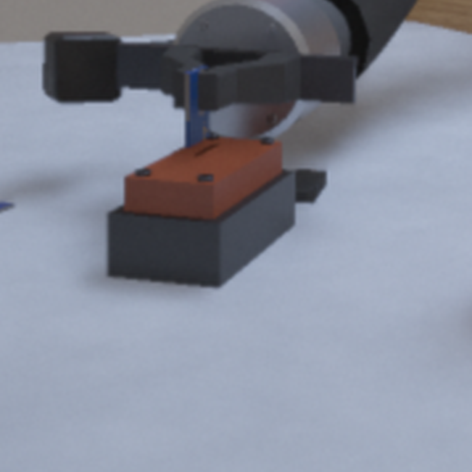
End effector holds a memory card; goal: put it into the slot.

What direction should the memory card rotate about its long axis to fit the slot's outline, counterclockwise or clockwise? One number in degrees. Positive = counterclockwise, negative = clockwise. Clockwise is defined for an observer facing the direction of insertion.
-2
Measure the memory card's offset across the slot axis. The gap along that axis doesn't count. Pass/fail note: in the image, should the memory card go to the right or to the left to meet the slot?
To the right
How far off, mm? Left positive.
3.8 mm
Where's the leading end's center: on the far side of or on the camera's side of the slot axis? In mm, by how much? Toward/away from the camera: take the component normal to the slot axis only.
Can't tell exactly from this view: probably between 10.0 mm to the camera's side and 11.0 mm to the far side. I'd look again from closer, or from another side.
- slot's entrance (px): (205, 150)
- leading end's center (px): (197, 142)
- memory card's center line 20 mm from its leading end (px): (197, 96)
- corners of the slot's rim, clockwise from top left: (191, 155), (213, 143), (219, 144), (197, 156)
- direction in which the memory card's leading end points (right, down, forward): [-0.03, 0.99, 0.15]
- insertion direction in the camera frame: [-0.04, 0.99, 0.16]
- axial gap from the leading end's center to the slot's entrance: 3.6 mm
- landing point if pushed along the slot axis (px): (196, 150)
